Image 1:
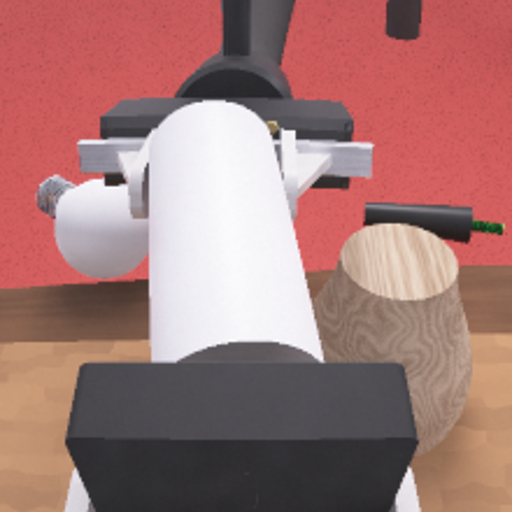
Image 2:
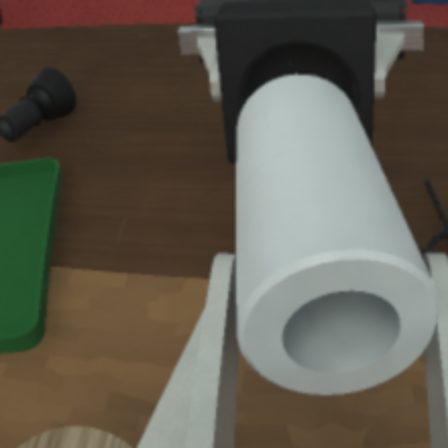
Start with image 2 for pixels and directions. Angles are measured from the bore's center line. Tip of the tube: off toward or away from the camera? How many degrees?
Away, 4°
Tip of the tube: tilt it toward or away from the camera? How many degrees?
Toward, 4°
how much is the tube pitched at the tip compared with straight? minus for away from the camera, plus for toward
-4°
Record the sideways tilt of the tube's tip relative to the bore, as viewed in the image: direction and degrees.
Left, 6°
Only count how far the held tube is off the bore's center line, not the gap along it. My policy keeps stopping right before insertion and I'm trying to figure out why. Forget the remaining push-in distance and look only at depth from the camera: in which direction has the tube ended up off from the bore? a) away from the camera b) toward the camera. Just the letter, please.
a
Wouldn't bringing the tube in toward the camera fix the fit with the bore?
Yes
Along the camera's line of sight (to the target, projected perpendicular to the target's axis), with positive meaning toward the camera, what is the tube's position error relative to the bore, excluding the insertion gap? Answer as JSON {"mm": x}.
{"mm": -3}
